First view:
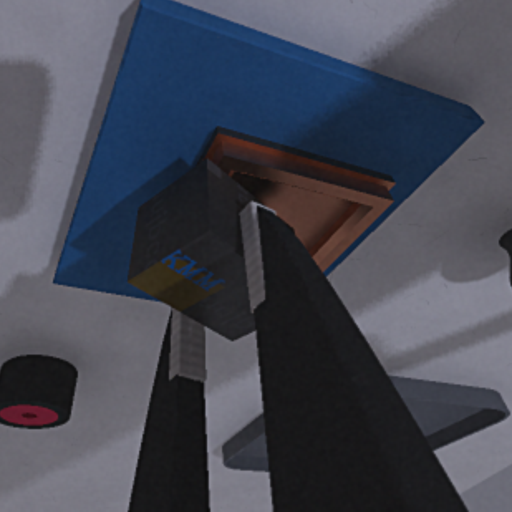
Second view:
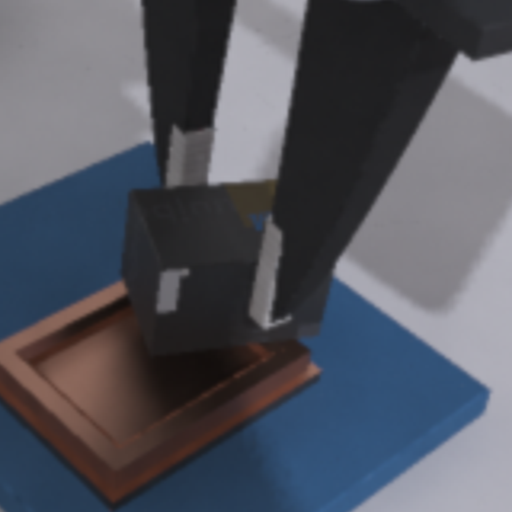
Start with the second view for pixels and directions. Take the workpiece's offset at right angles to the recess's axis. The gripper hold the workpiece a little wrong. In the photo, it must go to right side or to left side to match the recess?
Left side
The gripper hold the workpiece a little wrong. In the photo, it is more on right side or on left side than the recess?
Right side
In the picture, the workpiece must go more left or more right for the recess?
More left
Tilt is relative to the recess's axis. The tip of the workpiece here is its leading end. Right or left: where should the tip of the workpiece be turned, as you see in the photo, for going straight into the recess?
right
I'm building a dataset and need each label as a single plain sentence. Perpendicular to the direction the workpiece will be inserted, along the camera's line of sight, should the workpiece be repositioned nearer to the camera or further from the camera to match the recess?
It should be repositioned nearer to the camera.
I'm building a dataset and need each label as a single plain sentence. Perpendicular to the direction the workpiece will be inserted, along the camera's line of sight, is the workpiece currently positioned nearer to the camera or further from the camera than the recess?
It is positioned further from the camera.
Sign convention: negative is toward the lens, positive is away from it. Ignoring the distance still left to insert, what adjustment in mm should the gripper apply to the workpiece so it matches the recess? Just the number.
-14.0
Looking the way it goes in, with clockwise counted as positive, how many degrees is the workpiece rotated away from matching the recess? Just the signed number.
+25
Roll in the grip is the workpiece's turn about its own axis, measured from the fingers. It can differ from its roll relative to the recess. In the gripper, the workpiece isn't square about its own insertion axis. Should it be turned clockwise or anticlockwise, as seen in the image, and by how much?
anticlockwise, 17°
